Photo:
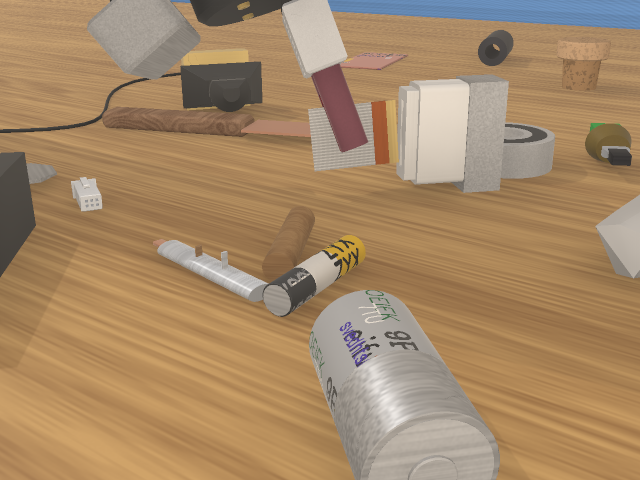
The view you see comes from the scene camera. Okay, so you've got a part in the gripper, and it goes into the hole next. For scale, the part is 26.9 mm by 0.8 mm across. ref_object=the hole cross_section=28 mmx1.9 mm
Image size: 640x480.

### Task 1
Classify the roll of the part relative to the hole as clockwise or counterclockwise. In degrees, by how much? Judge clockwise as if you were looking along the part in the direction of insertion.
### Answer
clockwise, 1 deg
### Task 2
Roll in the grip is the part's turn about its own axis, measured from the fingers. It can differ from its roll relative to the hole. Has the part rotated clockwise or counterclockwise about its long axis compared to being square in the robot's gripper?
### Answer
clockwise
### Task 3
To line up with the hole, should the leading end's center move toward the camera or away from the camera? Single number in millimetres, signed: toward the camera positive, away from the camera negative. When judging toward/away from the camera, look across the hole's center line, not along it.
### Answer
2
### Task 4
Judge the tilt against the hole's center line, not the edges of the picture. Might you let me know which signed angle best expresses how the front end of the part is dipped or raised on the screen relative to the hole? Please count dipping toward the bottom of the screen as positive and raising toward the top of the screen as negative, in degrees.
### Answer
-3°
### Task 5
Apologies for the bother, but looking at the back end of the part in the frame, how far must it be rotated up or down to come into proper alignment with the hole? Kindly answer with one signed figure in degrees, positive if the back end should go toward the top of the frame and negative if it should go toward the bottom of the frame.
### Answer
+3°
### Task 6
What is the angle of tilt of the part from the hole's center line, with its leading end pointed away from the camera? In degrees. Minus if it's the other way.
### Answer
-9
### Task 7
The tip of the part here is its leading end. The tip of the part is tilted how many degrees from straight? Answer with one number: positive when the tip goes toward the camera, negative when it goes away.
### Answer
+9°
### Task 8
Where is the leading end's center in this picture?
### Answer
(397, 131)
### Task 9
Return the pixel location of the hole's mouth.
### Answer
(401, 133)
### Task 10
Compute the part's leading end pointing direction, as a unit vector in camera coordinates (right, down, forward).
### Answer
[0.99, -0.11, 0.01]
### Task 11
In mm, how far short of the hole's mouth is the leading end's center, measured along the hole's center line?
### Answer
1 mm
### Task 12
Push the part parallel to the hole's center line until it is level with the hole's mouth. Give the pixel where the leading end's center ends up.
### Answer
(400, 131)
